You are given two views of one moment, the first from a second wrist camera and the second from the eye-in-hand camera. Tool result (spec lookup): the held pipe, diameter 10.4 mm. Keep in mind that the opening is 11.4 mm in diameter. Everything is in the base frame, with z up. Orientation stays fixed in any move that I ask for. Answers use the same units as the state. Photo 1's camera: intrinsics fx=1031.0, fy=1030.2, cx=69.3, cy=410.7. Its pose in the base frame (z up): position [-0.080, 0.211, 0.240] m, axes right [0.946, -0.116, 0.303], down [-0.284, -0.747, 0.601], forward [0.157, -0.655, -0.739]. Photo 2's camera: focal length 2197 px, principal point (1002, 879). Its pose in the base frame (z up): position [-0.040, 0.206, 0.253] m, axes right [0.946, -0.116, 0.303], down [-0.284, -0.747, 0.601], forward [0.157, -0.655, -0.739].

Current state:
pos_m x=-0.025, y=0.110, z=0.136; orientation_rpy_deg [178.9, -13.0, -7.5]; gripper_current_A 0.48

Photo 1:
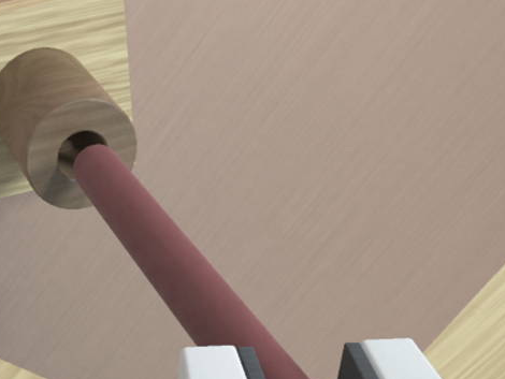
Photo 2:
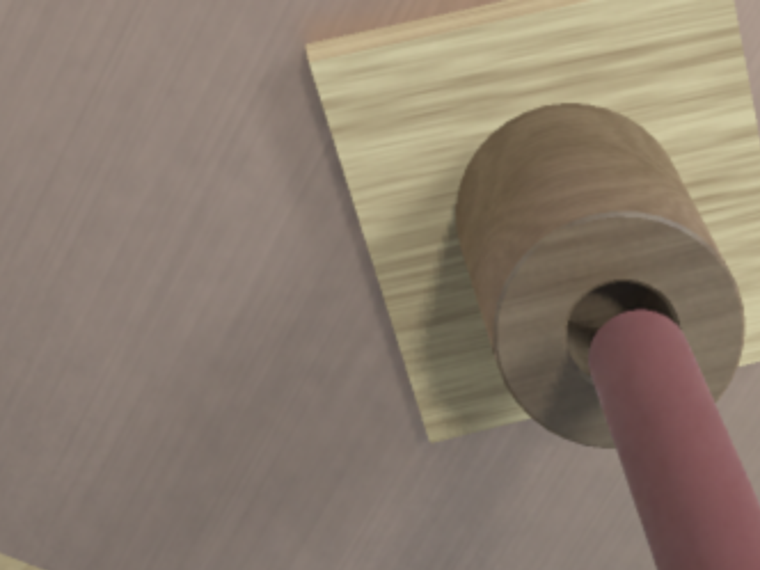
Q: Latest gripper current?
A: 0.48 A
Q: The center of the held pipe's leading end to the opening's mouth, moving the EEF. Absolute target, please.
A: x=-0.026, y=0.110, z=0.129
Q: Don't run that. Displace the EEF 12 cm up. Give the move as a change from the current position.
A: x=0.000, y=0.000, z=0.120
